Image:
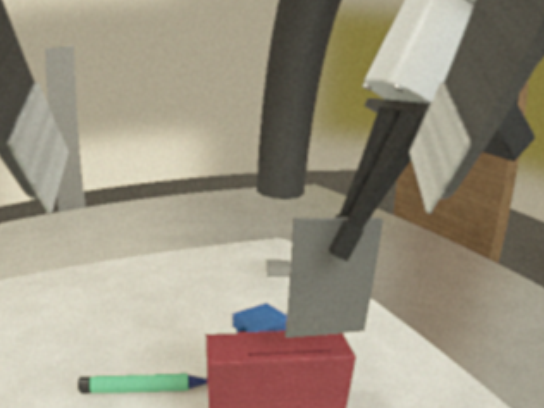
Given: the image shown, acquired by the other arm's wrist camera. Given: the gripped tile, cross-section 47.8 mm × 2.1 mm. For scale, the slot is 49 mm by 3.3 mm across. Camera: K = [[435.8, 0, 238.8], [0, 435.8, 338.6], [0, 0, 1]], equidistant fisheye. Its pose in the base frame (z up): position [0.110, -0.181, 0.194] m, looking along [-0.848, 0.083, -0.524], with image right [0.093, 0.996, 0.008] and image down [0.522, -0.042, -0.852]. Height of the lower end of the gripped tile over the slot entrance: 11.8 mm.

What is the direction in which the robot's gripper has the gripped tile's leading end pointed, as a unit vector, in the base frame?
[-0.04, 0.01, -1.00]

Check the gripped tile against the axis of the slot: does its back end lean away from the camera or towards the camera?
Towards

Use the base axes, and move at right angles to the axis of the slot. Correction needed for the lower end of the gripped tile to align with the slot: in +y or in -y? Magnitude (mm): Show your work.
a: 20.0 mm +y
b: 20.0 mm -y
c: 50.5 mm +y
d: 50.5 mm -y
Move right ≈ -19.2 mm, along [0.28, 0.96, 0.00]
Move away from the camera ≈ -5.5 mm, along [-0.96, 0.28, 0.00]
y: -19.2 × 0.96 + -5.5 × 0.28 = -20.0 mm
=> b

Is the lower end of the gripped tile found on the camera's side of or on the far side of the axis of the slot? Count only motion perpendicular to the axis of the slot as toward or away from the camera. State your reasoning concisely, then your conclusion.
Leading end at (325, 333), slot at (290, 352)
Gap along the axis ≈ 11.8 mm
Pushed straight in, it lands at (323, 350)
Its miss has a component of 5.1 px away from the camera
Scale that way ≈ 0.93 px/mm
Offset = 5.1 / 0.93 = 5.5 mm
=> Far side

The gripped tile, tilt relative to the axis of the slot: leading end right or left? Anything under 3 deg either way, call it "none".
none

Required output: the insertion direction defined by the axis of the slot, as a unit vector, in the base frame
[0.00, 0.00, -1.00]
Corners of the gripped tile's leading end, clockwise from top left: (285, 335), (363, 329), (364, 331), (285, 337)
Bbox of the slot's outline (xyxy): [247, 349, 331, 356]
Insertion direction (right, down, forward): [-0.01, 0.85, 0.52]
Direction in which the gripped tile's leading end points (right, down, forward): [-0.01, 0.83, 0.56]
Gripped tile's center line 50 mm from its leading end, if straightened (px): (335, 251)
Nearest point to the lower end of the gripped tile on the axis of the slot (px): (291, 335)
